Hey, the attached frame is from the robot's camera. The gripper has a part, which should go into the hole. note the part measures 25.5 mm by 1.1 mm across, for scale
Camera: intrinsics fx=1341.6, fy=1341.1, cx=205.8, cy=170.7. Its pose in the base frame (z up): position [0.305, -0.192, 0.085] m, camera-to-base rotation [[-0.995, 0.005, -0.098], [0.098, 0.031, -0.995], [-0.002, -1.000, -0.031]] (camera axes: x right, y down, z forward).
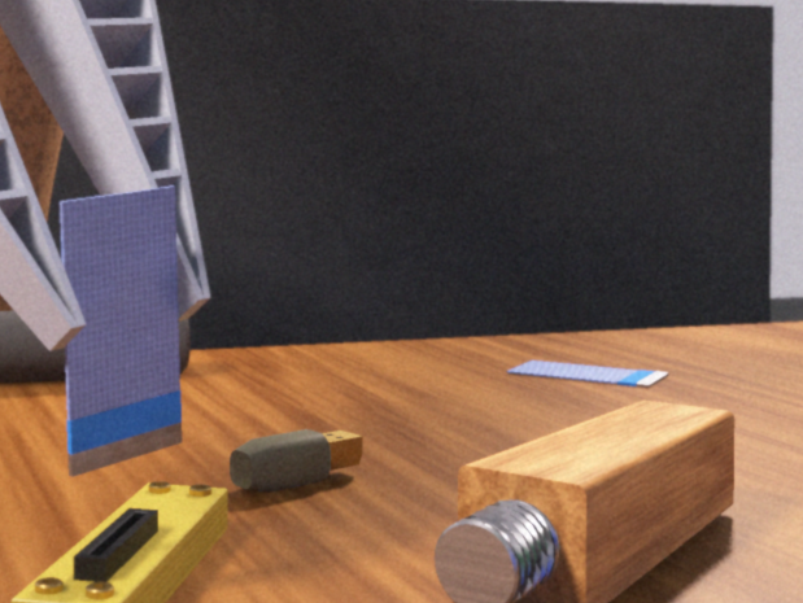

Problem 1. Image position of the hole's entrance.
(118, 531)
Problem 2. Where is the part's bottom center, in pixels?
(127, 458)
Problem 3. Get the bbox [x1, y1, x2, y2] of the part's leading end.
[68, 441, 182, 477]
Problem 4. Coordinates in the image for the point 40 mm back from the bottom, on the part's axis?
(120, 239)
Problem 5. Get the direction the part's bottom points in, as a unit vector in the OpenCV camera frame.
[0.02, 0.99, 0.12]
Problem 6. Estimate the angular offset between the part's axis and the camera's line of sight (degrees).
71°
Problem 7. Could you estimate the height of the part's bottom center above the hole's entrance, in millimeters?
12.8 mm
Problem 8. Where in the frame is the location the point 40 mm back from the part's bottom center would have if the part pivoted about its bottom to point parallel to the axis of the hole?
(126, 237)
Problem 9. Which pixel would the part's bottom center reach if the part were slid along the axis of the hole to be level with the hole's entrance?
(127, 528)
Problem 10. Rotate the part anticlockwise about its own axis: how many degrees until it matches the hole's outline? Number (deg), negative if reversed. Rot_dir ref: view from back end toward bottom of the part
32
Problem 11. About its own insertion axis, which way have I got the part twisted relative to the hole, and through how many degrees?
Clockwise, through 32 degrees.
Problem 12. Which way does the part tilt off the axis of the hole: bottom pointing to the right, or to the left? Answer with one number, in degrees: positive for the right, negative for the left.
1
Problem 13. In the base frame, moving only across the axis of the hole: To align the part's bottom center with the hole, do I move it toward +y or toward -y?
+y
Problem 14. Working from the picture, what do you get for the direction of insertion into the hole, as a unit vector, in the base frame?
[0.00, 0.00, -1.00]
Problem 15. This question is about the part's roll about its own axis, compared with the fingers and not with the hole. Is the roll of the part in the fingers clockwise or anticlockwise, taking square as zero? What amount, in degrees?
0°
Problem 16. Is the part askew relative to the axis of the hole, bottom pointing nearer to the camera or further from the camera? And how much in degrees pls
Further, 5°
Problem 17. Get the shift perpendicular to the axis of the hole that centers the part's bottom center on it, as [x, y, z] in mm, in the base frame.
[1.7, 1.7, 0.0]
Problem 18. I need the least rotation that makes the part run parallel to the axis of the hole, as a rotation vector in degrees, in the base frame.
[5, -2, 0]
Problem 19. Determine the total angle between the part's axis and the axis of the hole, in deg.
5°
